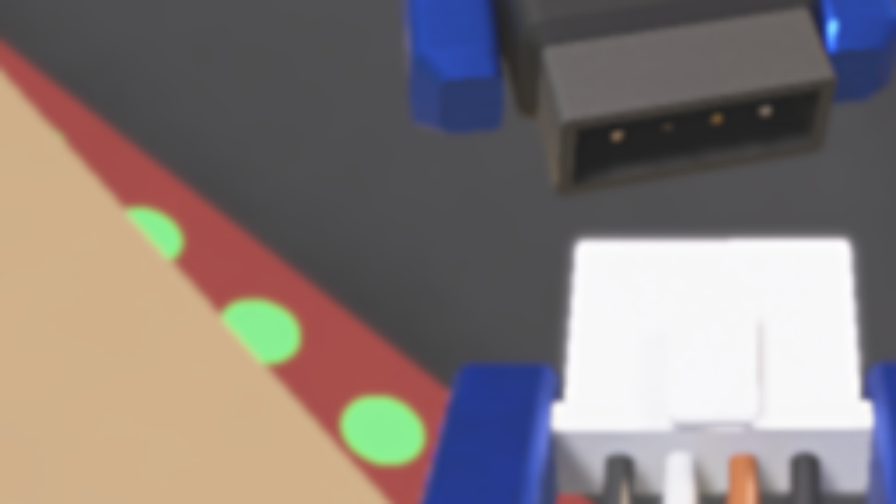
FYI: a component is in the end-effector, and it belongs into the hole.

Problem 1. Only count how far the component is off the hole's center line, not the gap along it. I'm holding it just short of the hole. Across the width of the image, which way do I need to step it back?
To the right.
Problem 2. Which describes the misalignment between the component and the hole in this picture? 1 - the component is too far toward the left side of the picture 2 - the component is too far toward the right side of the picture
1
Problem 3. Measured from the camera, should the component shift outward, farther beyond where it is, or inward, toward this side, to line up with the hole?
Outward
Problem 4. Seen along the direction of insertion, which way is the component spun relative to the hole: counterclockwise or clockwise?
It's spun counterclockwise.
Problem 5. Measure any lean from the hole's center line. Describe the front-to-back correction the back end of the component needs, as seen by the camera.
Leaning away from the camera
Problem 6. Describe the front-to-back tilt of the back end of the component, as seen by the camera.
Leaning toward the camera
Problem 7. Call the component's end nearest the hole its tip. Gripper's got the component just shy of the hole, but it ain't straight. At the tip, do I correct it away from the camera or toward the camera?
Toward
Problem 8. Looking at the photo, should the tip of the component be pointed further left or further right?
It should be pointed further left.
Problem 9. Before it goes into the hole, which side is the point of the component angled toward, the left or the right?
It's angled toward the right.
